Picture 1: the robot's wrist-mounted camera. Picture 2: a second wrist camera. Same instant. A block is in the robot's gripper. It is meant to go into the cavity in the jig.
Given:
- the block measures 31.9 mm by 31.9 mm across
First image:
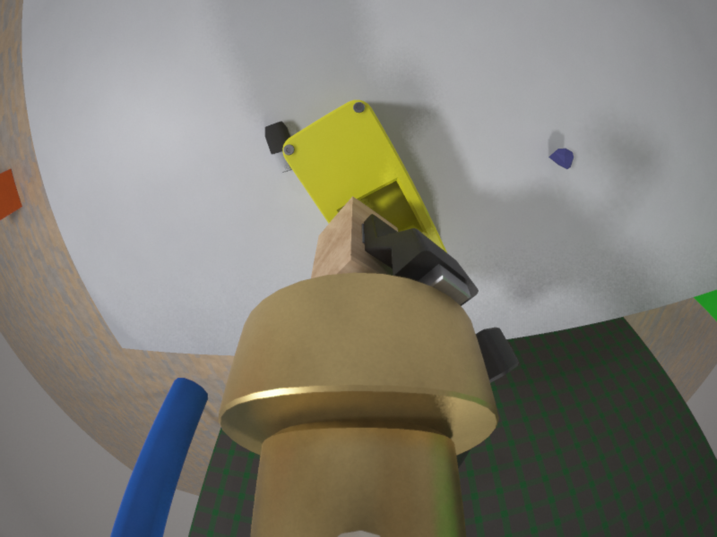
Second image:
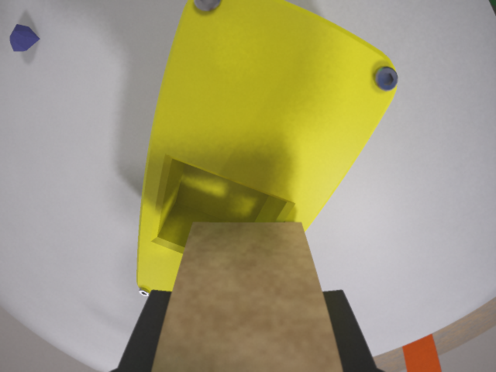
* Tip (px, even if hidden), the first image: [357, 230]
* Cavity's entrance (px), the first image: [383, 222]
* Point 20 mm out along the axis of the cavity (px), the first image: [385, 236]
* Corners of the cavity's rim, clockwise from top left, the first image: [340, 211], [396, 181], [424, 233], [371, 258]
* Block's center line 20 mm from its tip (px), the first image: [357, 251]
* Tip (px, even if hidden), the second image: [247, 259]
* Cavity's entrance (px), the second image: [212, 226]
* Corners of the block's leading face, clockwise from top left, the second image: [197, 222], [297, 222], [287, 287], [207, 287]
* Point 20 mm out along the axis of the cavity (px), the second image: [196, 275]
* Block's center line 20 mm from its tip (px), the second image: [247, 309]
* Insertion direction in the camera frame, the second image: [0.11, -0.56, 0.82]
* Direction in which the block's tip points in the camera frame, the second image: [0.00, -0.47, 0.88]
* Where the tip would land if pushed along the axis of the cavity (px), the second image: [248, 248]
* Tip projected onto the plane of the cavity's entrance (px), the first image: [357, 227]
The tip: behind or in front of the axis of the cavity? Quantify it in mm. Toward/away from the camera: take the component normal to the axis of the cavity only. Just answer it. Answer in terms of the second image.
6.8 mm behind
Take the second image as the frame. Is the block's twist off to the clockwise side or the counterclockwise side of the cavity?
counterclockwise
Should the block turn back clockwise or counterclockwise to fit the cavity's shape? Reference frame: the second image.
clockwise
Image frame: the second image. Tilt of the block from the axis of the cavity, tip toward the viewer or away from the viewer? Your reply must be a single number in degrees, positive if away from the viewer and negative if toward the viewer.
8
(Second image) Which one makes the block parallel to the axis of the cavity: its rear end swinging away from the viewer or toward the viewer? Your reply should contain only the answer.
Away
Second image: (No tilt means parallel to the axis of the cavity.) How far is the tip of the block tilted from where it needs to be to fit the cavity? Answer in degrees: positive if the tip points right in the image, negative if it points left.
-5°
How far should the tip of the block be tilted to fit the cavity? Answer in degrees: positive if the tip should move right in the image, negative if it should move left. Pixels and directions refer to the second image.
+5°
